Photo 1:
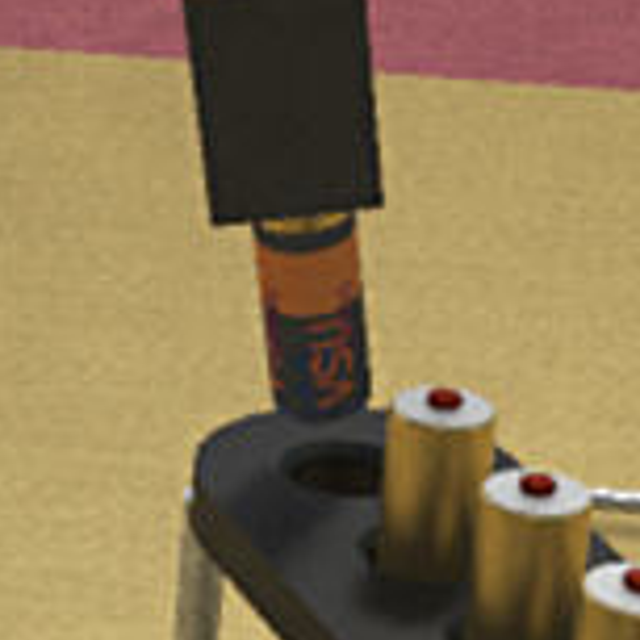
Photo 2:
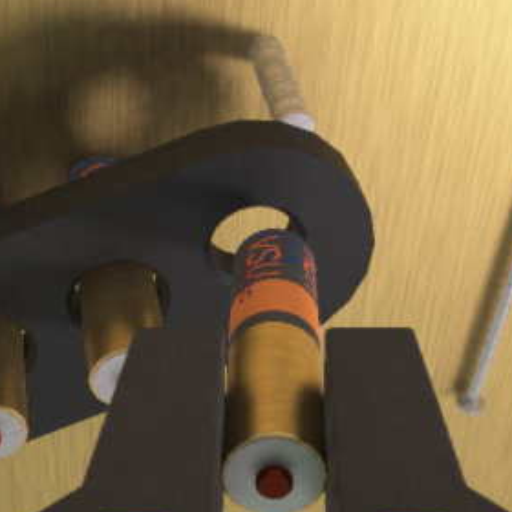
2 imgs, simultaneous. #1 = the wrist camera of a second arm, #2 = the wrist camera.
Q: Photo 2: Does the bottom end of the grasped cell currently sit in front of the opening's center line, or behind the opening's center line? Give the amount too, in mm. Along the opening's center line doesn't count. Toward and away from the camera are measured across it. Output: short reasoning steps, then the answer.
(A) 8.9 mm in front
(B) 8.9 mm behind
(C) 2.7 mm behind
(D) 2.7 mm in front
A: Photo 2: tip at [274, 263], opening at [255, 248]
Photo 1: tip at [322, 396], opening at [347, 468]
Let g be the gap along the axis, d the offset away from photo 2's camera, and s the offset to the right in photo 2
s ≈ 1.7 mm
In photo 2 it looks 2.6 mm out along the axis: 0.63 g + 0.78 d - 0.01 s = 2.6
In photo 1 it looks 7.1 mm out along the axis: 0.91 g + 0.14 d + 0.38 s = 7.1
Solving: g = 7.5 mm, d = -2.7 mm
=> D

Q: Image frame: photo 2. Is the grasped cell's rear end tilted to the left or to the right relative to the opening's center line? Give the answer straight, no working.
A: left

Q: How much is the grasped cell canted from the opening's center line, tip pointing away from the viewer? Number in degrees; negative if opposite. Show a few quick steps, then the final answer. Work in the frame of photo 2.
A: If it were straight, the grasped cell would be seen about 40° from end-on
It's seen about 28° from end-on
Its rear end leans 40 - 28 = 12° toward the viewer, so its tip points away from the viewer
=> 12
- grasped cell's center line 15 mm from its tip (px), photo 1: [309, 274]
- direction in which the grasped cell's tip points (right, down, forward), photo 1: [0.12, 0.80, 0.59]
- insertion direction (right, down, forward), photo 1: [-0.06, 0.91, 0.42]
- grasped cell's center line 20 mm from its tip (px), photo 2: [274, 346]
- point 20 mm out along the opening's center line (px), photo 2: [285, 347]
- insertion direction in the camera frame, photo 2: [-0.19, -0.66, 0.73]
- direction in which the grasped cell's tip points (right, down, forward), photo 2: [0.00, -0.52, 0.85]
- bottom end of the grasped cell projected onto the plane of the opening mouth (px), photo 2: [263, 229]
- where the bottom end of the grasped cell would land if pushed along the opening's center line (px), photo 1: [316, 462]
